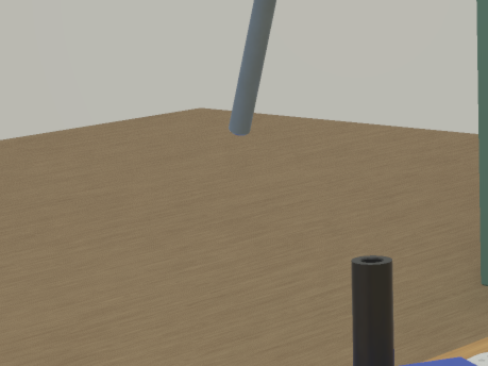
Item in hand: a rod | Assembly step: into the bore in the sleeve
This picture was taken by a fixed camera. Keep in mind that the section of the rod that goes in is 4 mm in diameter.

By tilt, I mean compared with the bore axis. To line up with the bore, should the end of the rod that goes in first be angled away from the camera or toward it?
toward
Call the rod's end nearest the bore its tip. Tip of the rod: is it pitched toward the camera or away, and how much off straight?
Away, 17°
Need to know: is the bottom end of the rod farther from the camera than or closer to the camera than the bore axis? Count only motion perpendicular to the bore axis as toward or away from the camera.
Closer
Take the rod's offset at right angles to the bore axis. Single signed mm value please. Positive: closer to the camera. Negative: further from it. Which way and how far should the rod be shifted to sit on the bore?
-31.6
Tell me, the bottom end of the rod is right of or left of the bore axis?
Left
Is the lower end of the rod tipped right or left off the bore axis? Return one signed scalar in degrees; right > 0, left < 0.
-12
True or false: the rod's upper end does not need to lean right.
true
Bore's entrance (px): [371, 260]
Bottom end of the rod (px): [238, 132]
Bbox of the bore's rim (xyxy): [360, 257, 382, 262]
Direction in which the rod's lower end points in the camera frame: [-0.20, 0.92, 0.33]
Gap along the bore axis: 31.4 mm
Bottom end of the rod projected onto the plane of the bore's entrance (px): [242, 301]
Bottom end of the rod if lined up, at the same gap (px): [368, 106]
